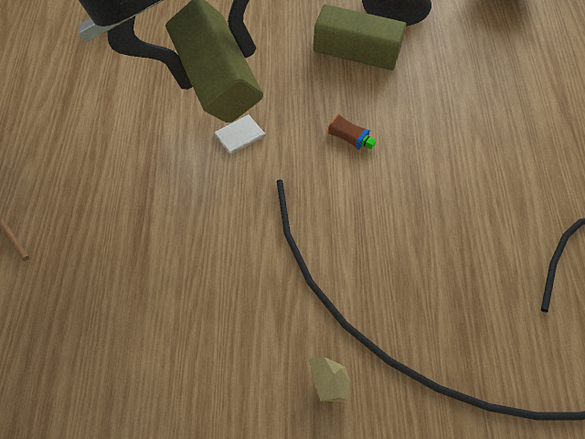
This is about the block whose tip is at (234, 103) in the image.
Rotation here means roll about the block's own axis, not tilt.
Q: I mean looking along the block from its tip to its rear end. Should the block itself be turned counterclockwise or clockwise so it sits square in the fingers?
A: clockwise
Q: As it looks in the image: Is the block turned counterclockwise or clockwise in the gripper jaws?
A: counterclockwise
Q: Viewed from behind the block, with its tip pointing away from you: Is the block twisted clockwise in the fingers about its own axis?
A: yes
